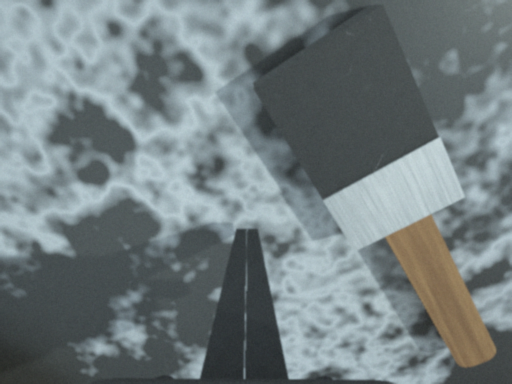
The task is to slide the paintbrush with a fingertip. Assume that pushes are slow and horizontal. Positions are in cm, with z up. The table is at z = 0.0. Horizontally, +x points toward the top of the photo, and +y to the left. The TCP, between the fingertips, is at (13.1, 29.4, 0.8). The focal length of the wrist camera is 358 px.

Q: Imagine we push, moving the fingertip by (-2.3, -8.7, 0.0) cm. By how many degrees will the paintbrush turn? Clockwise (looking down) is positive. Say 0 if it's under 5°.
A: -14
